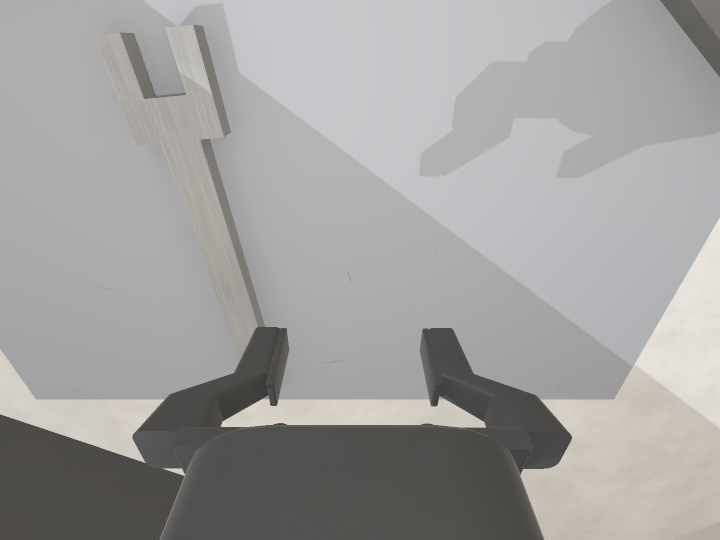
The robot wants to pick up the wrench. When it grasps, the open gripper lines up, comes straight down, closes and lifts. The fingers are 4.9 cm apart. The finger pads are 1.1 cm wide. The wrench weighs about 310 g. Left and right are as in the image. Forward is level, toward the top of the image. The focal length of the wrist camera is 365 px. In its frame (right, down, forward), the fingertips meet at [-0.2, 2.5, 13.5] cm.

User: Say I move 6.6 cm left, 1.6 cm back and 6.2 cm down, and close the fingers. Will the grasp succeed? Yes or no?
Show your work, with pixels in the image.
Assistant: Open fingertips: [186, 280] and [278, 281]
Their height above the table: 0.6 cm
Way in: clear.
The fingers overlap it by 0.4 cm from their tips.
Width at the pads: 1.7 cm
Once gripped, the pads press on it about 5° from head-on.
Weight: about 310 g
Center of mass: [220, 247], 2.0 cm horizontally from the middle of where it's gripped
The pads can hold that.
Answer: Yes
